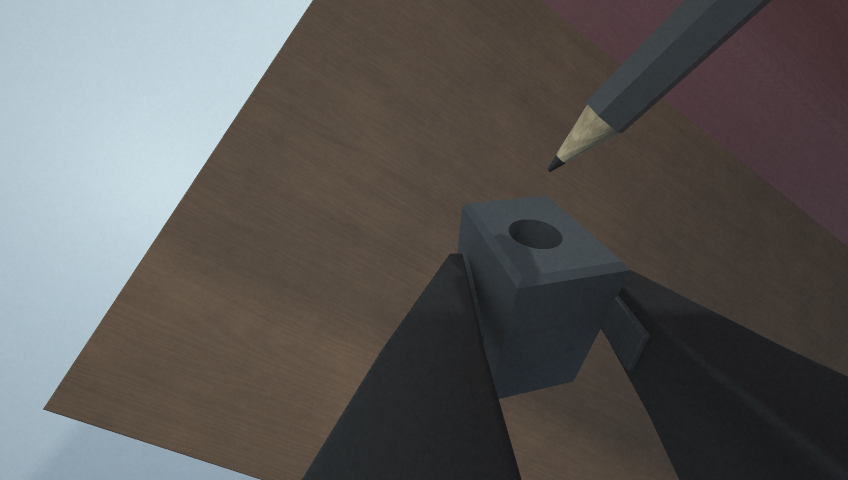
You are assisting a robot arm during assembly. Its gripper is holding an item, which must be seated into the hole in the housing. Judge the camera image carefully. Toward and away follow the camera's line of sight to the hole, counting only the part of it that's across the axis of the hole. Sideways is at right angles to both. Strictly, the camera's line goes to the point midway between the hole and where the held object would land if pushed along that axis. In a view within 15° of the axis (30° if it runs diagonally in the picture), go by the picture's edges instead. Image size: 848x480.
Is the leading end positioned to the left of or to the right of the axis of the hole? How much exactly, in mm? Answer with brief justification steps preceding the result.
Leading end at (548, 170), hole at (535, 233)
Gap along the axis ≈ 17.0 mm
Pushed straight in, it lands at (533, 227)
Its miss has a component of 2.4 px left
Scale that way ≈ 3.84 px/mm
Offset = 2.4 / 3.84 = 0.6 mm
So: 0.6 mm left
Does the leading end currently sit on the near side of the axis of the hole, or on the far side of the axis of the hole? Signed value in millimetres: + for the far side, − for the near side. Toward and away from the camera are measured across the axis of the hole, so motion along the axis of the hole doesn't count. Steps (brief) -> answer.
Leading end at (548, 170), hole at (535, 233)
Gap along the axis ≈ 17.0 mm
Pushed straight in, it lands at (533, 227)
Its miss has a component of 5.0 px to the far side
Scale that way ≈ 1.92 px/mm
Offset = 5.0 / 1.92 = 2.6 mm
So: 2.6
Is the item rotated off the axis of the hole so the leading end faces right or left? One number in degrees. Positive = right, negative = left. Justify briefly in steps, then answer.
Leading end at (548, 170)
30 mm back along its center line: (667, 56)
If it were straight, that would be at (586, 25)
The difference has a component of 90.7 px right
At about 5.78 px/mm, that's 90.7 / 5.78 = 15.7 mm
Its rear end leans asin(15.7 / 30) = 32° that way, so its leading end points left
So: -32
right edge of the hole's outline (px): (562, 239)
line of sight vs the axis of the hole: 58°
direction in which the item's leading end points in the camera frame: [-0.52, 0.59, 0.61]
